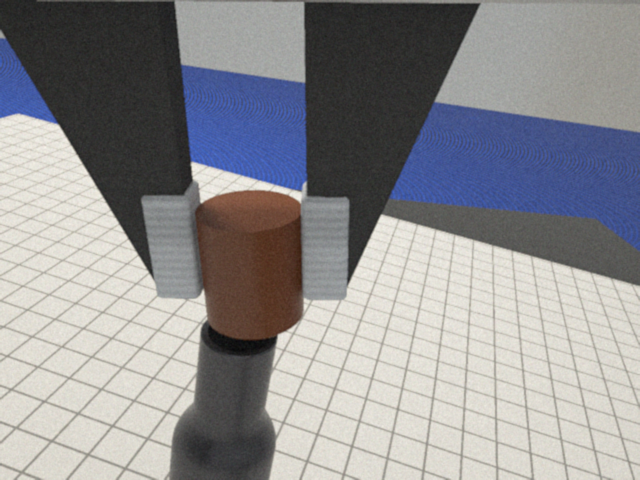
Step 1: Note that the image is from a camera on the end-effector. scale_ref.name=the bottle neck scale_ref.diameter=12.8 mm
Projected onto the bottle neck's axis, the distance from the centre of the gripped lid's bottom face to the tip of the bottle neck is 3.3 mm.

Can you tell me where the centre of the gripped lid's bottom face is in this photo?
[255, 311]

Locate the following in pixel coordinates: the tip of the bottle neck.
[239, 332]

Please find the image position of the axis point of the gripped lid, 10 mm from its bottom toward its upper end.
[252, 258]

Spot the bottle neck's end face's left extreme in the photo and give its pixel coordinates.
[200, 327]

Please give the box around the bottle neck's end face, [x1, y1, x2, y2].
[200, 309, 278, 357]

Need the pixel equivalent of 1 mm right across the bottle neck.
6.1

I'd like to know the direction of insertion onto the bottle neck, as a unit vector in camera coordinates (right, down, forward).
[-0.18, 0.86, 0.47]

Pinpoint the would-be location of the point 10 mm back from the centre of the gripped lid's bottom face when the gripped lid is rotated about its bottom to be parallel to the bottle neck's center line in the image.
[263, 259]

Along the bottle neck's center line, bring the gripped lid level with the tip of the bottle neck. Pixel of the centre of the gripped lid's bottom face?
[253, 327]

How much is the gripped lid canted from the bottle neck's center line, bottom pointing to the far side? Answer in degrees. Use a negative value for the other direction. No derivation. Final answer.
-1

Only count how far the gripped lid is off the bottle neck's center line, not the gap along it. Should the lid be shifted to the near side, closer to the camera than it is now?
Yes

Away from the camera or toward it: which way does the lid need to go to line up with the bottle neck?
toward

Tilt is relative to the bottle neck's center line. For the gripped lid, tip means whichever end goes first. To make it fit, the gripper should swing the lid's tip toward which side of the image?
Left
